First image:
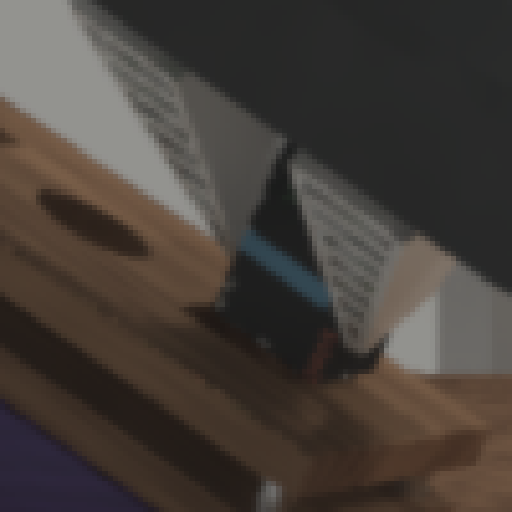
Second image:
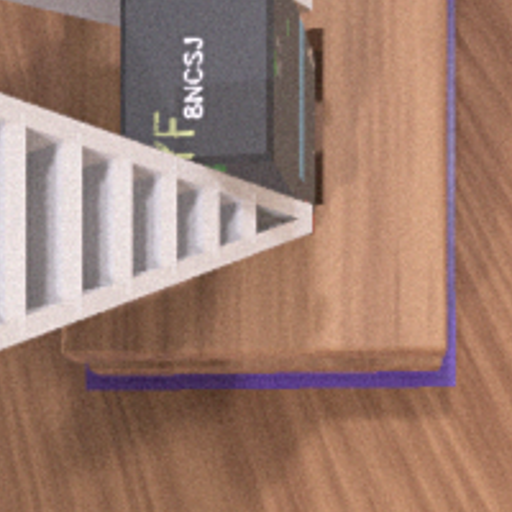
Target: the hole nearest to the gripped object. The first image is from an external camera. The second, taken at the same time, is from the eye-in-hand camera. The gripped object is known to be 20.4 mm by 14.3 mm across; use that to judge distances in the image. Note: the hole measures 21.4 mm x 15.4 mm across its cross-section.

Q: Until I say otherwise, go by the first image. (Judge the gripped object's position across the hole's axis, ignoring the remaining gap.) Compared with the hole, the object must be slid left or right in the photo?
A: Left

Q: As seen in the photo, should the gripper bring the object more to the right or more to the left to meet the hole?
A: It should bring it more to the left.

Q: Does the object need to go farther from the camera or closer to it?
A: Farther from the camera, by 2.6 mm.

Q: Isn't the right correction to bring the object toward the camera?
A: No

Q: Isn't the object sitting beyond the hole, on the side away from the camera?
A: No

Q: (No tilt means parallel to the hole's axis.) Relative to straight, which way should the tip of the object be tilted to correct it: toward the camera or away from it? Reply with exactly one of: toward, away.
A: toward

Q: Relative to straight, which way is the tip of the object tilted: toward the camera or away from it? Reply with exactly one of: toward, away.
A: away
